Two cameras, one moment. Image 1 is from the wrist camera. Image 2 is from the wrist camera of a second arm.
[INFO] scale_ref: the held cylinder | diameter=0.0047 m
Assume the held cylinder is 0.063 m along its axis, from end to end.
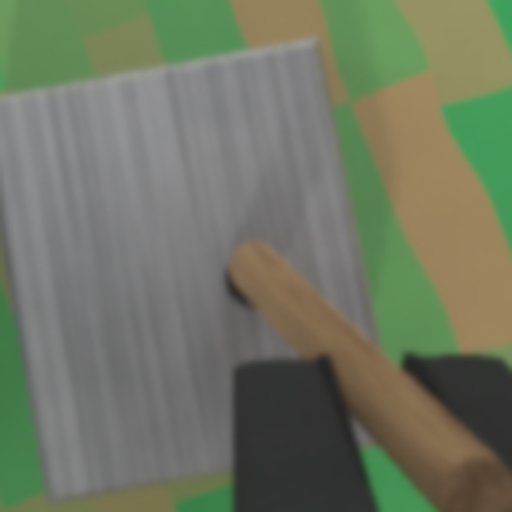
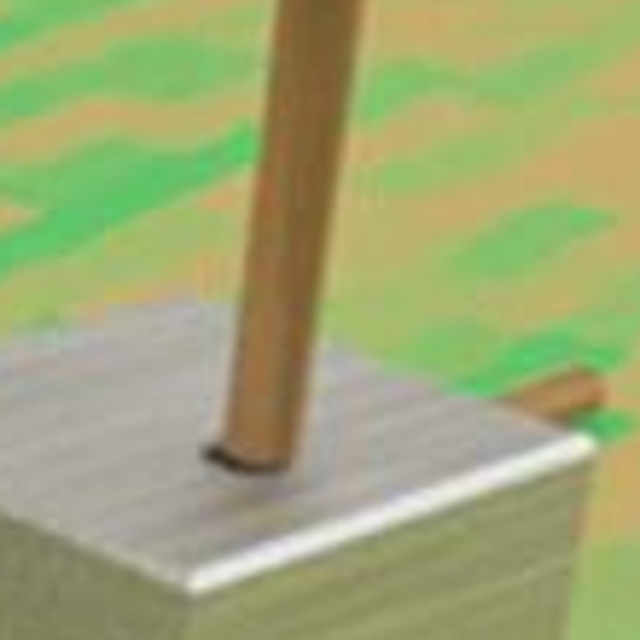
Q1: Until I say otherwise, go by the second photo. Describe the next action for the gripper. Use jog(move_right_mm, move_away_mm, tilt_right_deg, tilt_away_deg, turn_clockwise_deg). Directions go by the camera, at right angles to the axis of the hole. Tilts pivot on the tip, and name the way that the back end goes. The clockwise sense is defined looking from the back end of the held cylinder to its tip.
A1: jog(-0.8, -0.8, 0, 11, 0)

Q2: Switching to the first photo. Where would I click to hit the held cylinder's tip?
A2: (254, 266)

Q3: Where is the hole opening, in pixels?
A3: (254, 278)

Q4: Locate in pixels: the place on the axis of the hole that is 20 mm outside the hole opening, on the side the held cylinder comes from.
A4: (269, 299)

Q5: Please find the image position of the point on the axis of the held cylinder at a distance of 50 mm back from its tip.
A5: (413, 430)

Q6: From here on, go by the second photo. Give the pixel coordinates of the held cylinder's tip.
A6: (261, 443)

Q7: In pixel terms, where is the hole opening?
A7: (246, 455)

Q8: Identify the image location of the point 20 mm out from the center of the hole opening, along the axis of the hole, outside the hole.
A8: (291, 116)

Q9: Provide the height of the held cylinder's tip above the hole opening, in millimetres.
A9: 0.6 mm

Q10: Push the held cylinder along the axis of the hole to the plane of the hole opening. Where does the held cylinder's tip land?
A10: (260, 452)

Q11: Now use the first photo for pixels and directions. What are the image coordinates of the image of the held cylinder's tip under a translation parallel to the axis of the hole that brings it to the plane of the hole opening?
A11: (253, 266)
